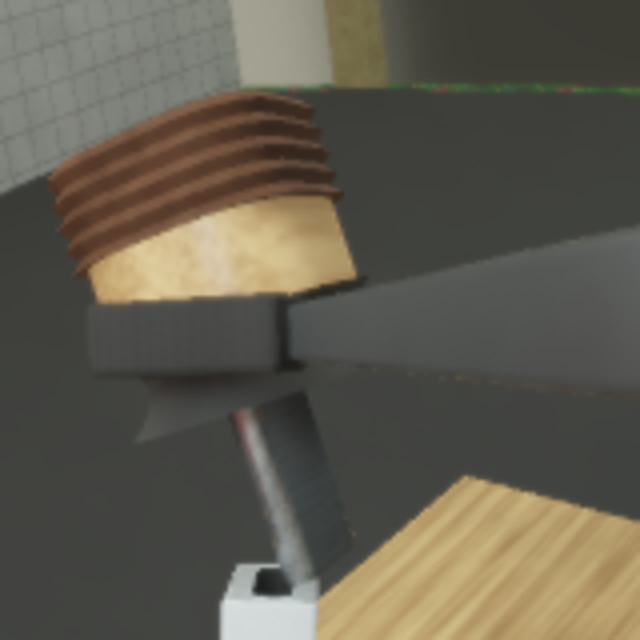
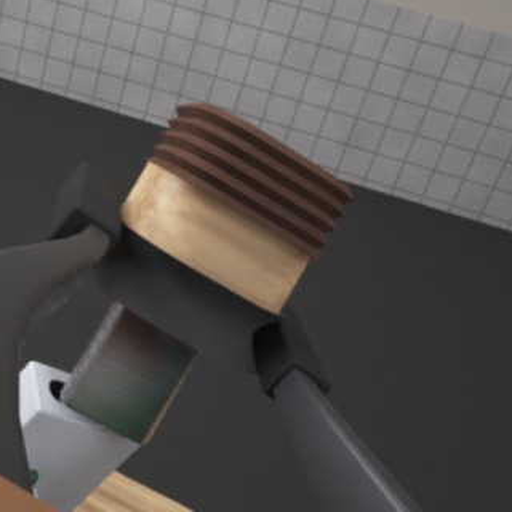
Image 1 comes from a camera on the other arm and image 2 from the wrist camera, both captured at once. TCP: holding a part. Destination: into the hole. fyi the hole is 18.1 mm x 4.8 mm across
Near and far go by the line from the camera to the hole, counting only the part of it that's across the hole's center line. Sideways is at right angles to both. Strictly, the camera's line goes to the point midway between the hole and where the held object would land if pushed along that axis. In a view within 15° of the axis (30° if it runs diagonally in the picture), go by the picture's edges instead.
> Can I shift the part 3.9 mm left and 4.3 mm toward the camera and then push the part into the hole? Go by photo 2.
No. That move goes the wrong way. Tilt the part's back end 14 degrees right and 14 degrees toward the camera, pivoting on its tip. Turn it 21 degrees counterclockwise, as seen from its back end. Shift the part 3.9 mm left and 4.3 mm away from the camera. Then guide it straight in.
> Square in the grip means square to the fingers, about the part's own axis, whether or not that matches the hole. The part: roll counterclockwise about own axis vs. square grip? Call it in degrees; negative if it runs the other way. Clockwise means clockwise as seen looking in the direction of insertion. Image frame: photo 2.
-1
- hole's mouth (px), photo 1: [274, 581]
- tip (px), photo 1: [322, 565]
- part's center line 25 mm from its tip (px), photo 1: [256, 367]
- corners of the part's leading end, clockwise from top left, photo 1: [282, 588], [330, 550], [358, 543], [313, 581]
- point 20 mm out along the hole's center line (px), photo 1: [278, 416]
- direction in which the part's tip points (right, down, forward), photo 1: [0.32, 0.95, -0.02]
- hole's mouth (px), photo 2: [89, 401]
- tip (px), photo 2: [102, 420]
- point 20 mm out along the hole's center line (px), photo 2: [161, 327]
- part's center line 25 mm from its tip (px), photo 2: [177, 292]
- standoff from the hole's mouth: 2.3 mm
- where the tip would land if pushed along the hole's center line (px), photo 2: [94, 429]
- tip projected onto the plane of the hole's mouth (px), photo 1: [321, 583]
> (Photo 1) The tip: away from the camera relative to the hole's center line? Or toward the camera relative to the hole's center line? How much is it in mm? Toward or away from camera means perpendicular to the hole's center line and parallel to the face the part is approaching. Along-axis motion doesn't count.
toward, 0.5 mm
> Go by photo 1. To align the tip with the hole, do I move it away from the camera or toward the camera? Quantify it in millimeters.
away, 0.5 mm
